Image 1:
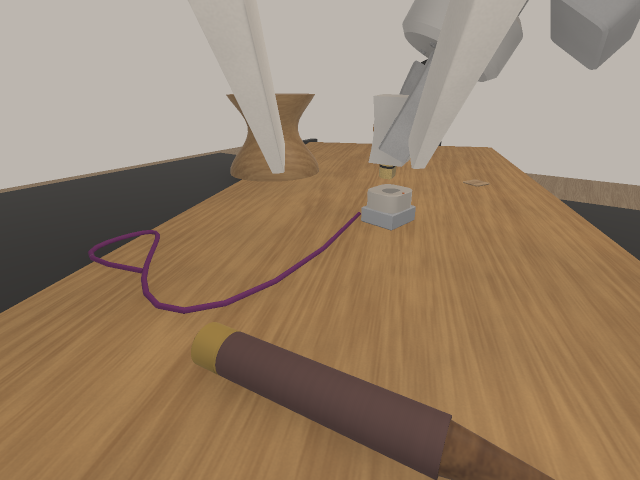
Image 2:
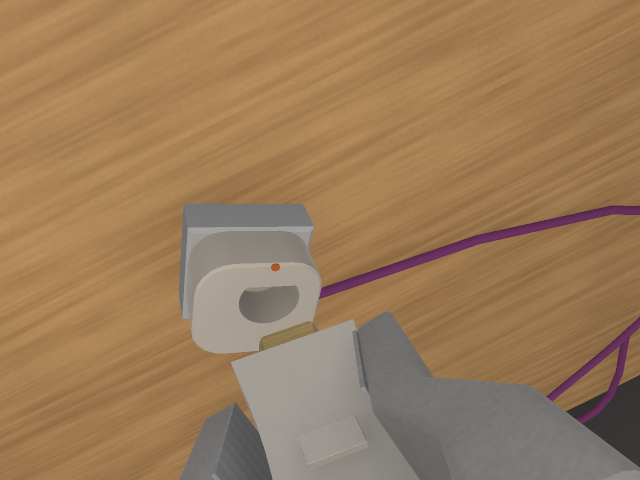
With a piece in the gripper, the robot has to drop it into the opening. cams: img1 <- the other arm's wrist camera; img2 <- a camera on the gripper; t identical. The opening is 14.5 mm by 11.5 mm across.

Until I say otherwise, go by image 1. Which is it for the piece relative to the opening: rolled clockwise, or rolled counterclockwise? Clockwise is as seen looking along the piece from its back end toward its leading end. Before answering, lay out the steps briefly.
Across its leading end, its midline runs from (381, 175) to (395, 177)
Matched to the opening, that would run from (382, 175) to (393, 178)
So it's rolled about 19° counterclockwise
So: Counterclockwise
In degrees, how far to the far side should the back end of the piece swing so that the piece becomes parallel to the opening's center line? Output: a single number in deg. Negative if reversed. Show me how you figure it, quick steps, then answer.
If it were straight, the piece would be seen about 77° from end-on
It's seen about 75° from end-on
Its back end leans 77 - 75 = 2° to the near side, so its leading end points to the far side
So: +2
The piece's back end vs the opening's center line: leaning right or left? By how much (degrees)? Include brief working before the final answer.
Leading end at (388, 176)
50 mm back along its center line: (395, 104)
If it were straight, that would be at (393, 104)
The difference has a component of 2.0 px right
At about 1.49 px/mm, that's 2.0 / 1.49 = 1.3 mm
Its back end leans asin(1.3 / 50) = 1° that way, so its leading end points left
So: Right, 1°
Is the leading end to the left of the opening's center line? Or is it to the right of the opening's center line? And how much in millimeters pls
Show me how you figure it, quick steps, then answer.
Leading end at (388, 176), opening at (391, 190)
Gap along the axis ≈ 10.7 mm
Pushed straight in, it lands at (387, 190)
Its miss has a component of 4.7 px left
Scale that way ≈ 1.35 px/mm
Offset = 4.7 / 1.35 = 3.5 mm
So: Left, 3.5 mm
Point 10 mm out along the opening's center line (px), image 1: (392, 177)
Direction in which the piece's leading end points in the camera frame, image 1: [-0.02, 0.90, 0.44]
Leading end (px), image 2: (288, 340)
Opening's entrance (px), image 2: (269, 300)
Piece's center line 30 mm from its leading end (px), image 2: (332, 453)
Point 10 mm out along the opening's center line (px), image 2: (279, 330)
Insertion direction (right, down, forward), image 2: [-0.28, -0.58, 0.77]
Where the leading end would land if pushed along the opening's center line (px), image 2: (277, 308)
